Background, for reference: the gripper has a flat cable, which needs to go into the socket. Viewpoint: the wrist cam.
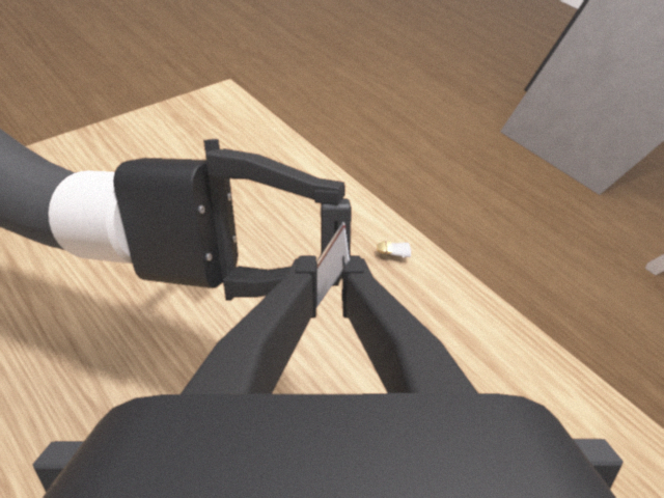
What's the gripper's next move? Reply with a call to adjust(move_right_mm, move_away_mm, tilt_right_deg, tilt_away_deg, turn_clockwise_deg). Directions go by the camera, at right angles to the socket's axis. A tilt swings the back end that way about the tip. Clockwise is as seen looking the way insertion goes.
adjust(3.2, 7.4, 0, 0, -31)
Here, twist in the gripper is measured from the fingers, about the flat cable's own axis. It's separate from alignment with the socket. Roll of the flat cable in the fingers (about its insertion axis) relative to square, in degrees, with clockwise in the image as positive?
31°
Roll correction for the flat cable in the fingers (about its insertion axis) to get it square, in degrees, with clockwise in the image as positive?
-31°
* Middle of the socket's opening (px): [335, 243]
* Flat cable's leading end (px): [330, 243]
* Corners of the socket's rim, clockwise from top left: [334, 221], [337, 221], [337, 265], [334, 265]
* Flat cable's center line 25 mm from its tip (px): [330, 261]
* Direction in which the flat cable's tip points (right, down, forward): [-0.01, -0.38, 0.92]
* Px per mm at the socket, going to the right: 1.6
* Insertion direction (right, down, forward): [-0.01, -0.38, 0.92]
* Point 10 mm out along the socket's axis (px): [336, 250]
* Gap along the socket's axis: 17.5 mm
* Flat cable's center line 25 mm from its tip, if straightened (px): [330, 261]
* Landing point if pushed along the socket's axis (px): [330, 232]
